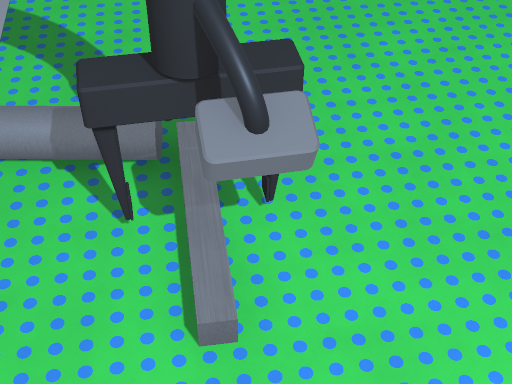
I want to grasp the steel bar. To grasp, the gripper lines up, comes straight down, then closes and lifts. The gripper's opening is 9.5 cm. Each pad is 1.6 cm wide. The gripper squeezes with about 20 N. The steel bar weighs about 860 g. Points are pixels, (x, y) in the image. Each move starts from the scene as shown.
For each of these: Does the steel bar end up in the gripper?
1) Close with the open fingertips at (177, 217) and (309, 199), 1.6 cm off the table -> Yes
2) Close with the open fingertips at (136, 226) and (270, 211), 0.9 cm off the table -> Yes
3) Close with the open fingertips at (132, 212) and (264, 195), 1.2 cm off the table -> Yes
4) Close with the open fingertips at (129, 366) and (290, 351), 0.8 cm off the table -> No
